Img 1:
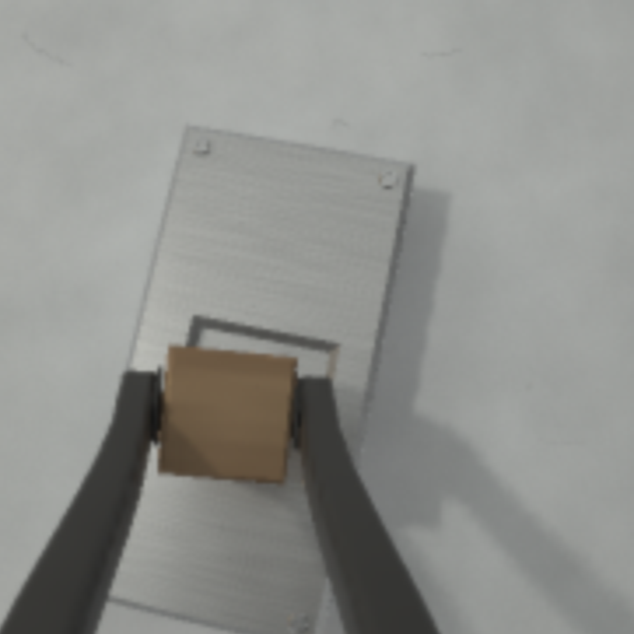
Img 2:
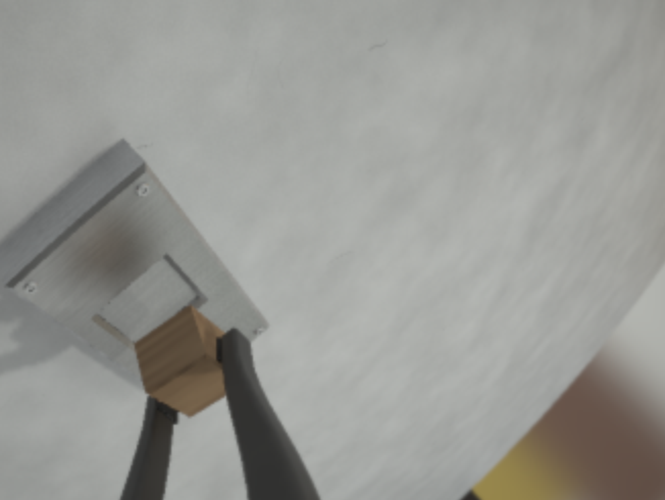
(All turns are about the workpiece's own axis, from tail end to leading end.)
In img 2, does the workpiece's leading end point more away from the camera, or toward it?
Away
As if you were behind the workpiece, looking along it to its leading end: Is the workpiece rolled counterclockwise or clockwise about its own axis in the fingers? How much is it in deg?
Clockwise, 4°
